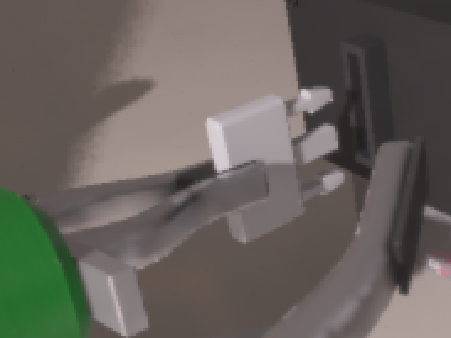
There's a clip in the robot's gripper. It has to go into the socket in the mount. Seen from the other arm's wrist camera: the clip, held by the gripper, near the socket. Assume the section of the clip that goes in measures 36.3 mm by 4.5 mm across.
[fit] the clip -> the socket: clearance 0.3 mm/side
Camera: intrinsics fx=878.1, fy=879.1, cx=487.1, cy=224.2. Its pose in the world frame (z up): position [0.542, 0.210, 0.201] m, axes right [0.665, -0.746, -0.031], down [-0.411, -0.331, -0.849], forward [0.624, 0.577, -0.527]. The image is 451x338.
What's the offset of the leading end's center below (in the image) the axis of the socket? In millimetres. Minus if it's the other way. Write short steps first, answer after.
Leading end at (333, 135), socket at (358, 107)
Gap along the axis ≈ 11.7 mm
Pushed straight in, it lands at (360, 123)
Its miss has a component of 15.1 px down in the image
Scale that way ≈ 3.09 px/mm
Offset = 15.1 / 3.09 = 4.9 mm
Answer: +4.9
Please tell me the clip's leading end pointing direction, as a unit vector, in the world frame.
[1.00, 0.00, 0.00]
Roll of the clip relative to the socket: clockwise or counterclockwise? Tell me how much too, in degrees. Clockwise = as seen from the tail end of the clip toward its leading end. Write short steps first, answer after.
Across its leading end, its midline runs from (326, 88) to (340, 180)
Matched to the socket, that would run from (326, 88) to (339, 180)
So it's rolled about 1° counterclockwise
Answer: Counterclockwise, 1 degree
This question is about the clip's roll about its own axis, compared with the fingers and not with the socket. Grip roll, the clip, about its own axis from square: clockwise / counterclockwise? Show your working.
Across its leading end, its midline runs from (326, 88) to (340, 180)
Square in the fingers, that would run from (321, 87) to (344, 181)
So it's rolled about 7° clockwise
Answer: Clockwise
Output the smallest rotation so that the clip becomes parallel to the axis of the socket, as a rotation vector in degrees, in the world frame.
[0, 0, 0]
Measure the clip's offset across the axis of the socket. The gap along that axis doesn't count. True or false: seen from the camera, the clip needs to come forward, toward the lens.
True
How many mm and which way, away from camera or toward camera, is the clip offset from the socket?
2.8 mm away from the camera.
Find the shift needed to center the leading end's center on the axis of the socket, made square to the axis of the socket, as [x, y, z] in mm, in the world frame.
[0.0, 0.0, 5.7]
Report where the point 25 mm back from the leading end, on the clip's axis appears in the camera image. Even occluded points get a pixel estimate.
(269, 164)
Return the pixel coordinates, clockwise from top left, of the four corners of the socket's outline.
(347, 51), (358, 55), (370, 160), (359, 155)
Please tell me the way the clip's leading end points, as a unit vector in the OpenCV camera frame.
[0.66, -0.41, 0.62]
